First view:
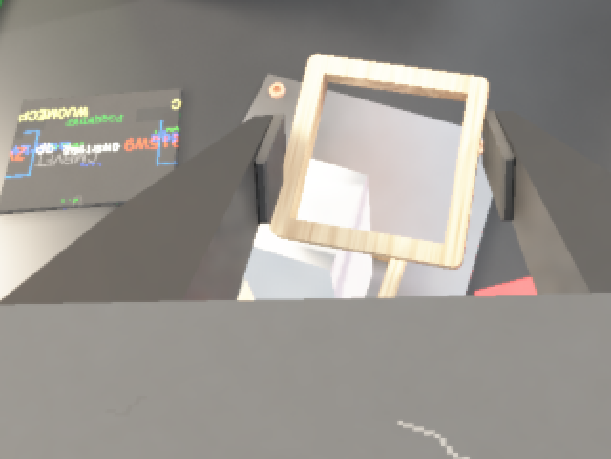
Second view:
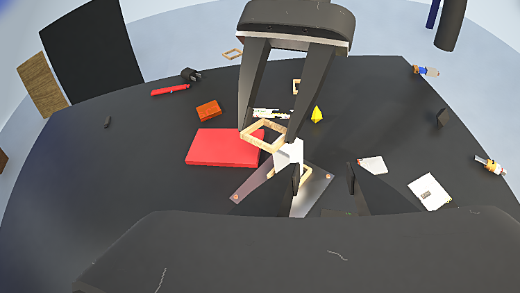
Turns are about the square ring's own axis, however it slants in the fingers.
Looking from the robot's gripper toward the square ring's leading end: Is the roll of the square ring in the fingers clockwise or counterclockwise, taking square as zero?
Clockwise

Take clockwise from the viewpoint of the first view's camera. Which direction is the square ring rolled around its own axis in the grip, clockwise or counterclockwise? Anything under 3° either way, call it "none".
Clockwise

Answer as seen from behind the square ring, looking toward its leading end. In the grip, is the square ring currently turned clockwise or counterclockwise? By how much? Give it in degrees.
Clockwise, 11.7°

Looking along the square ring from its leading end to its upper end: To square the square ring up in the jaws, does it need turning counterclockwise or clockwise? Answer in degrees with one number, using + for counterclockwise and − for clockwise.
-11.7
